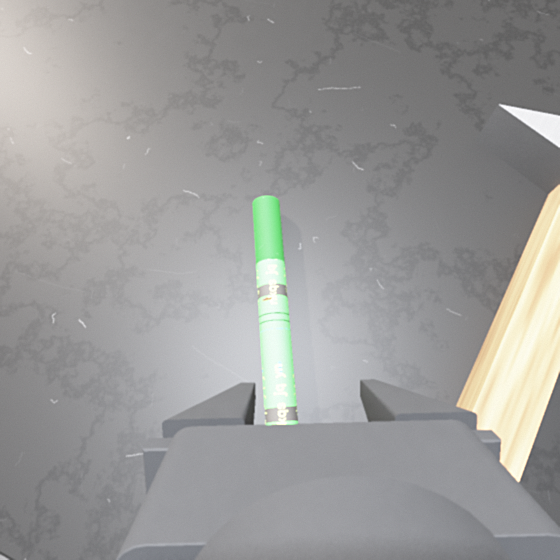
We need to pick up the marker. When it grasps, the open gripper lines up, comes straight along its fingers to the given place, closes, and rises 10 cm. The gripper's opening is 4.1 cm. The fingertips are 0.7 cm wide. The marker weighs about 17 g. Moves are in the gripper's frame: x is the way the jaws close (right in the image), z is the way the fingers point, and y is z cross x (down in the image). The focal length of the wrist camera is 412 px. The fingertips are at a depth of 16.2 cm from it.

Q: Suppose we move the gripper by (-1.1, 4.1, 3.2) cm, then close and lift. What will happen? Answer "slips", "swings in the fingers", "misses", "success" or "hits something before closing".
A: success

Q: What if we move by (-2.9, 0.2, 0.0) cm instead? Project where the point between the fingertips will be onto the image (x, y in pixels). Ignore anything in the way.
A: (235, 395)

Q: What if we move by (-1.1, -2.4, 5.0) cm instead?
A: (277, 302)

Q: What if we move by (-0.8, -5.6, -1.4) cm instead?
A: (285, 249)

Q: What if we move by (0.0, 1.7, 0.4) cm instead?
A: (307, 423)

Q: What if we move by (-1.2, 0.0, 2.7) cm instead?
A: (276, 365)

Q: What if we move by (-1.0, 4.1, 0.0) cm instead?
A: (285, 484)
